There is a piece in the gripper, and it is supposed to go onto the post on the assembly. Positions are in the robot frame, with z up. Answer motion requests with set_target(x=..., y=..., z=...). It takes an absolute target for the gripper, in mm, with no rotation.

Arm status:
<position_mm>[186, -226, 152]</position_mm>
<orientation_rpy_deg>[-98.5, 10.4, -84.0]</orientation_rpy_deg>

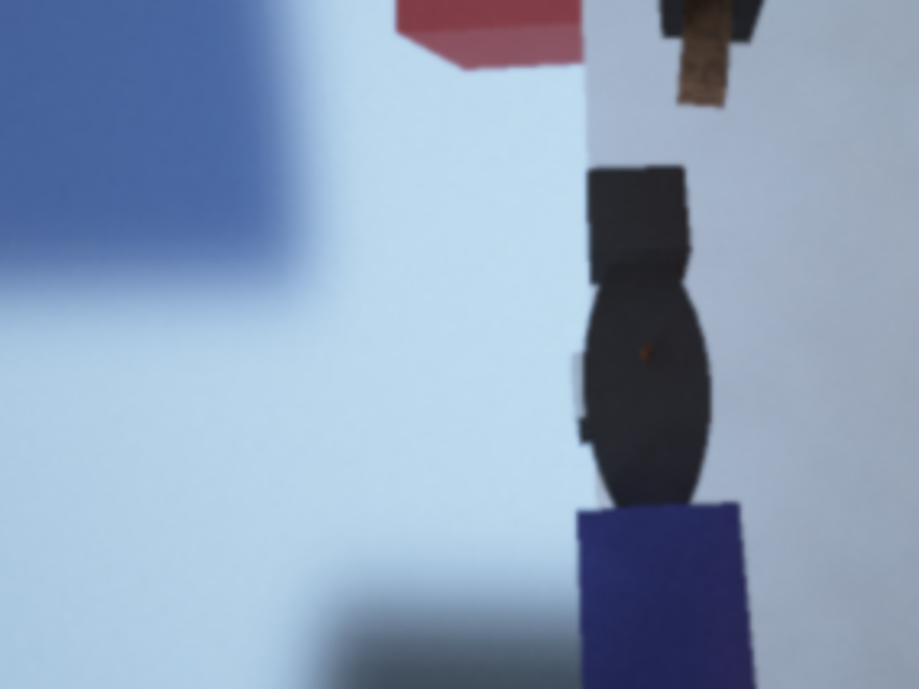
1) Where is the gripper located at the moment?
[186, -226, 152]
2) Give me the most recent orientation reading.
[-98.5, 10.4, -84.0]
